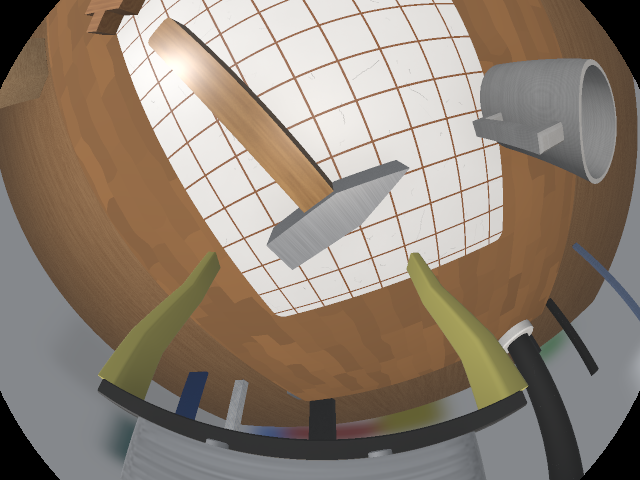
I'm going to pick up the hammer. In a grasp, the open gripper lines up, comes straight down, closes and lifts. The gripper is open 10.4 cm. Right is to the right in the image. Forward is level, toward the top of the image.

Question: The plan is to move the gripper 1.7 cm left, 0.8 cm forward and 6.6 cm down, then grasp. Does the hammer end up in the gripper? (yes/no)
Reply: no

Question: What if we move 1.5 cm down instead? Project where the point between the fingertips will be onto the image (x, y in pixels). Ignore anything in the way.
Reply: (312, 246)

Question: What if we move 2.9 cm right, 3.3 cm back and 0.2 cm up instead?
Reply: (360, 307)

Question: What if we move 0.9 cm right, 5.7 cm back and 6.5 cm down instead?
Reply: (325, 270)

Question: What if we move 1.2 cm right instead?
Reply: (335, 262)

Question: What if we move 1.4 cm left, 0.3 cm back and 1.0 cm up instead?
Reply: (283, 279)

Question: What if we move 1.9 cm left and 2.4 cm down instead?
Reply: (281, 238)

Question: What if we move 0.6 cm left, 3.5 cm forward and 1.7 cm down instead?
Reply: (299, 186)

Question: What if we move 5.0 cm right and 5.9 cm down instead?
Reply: (381, 216)
